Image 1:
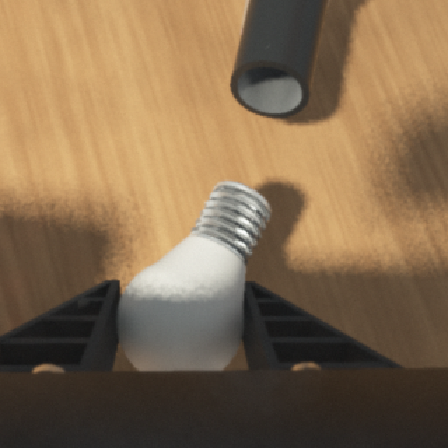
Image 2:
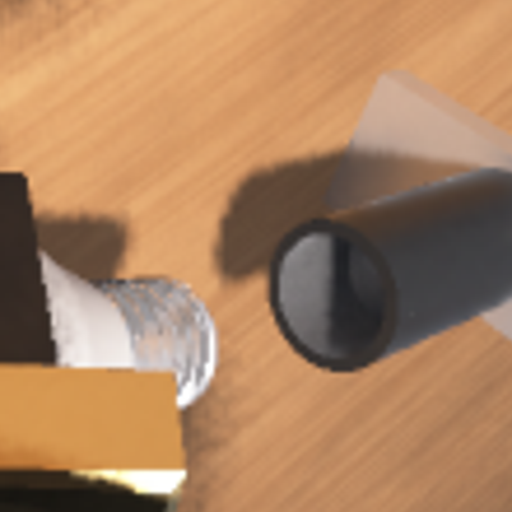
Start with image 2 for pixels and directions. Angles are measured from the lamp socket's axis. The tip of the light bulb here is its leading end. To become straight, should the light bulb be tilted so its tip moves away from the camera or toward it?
It should be tilted so its tip moves toward the camera.
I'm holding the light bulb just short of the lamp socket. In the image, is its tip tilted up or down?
Down
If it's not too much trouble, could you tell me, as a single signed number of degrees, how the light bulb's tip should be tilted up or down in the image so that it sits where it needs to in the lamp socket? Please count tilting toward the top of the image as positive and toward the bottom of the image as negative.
+8°
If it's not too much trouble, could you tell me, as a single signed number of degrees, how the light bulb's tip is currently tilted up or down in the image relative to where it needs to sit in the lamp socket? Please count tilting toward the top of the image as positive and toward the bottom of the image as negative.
-8°
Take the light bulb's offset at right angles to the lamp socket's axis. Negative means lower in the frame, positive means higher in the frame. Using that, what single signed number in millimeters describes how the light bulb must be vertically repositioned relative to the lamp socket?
-1.8 mm
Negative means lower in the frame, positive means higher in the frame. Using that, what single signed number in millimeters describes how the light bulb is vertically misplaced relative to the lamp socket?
+1.8 mm
